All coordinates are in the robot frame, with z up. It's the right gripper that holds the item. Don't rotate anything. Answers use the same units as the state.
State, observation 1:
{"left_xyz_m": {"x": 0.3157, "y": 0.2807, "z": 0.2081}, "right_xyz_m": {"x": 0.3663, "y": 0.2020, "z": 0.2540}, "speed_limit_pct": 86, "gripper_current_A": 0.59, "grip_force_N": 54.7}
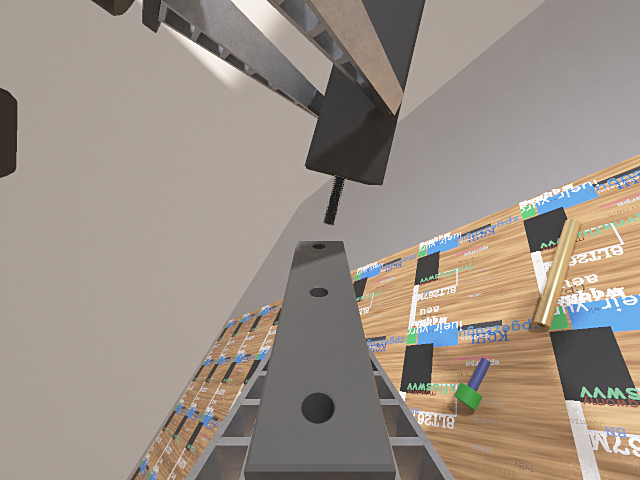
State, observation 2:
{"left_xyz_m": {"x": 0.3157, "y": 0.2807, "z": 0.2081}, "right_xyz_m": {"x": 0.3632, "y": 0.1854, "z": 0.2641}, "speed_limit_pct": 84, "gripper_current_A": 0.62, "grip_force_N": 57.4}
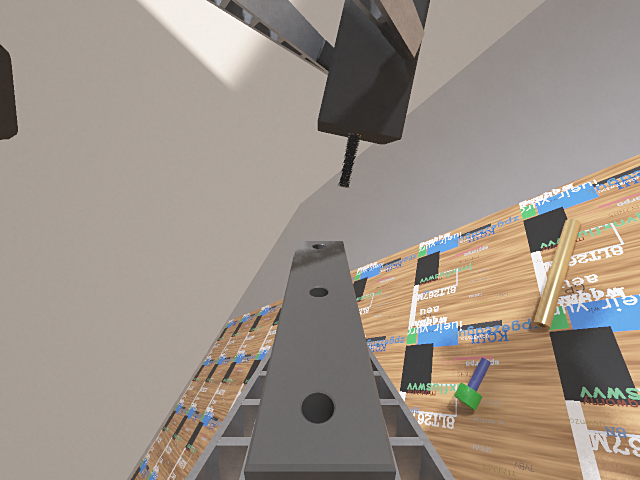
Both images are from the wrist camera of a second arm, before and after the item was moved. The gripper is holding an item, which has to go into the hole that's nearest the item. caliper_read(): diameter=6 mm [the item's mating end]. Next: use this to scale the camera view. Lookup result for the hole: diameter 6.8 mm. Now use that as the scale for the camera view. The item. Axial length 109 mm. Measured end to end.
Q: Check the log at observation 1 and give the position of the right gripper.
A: {"x": 0.3663, "y": 0.2020, "z": 0.2540}
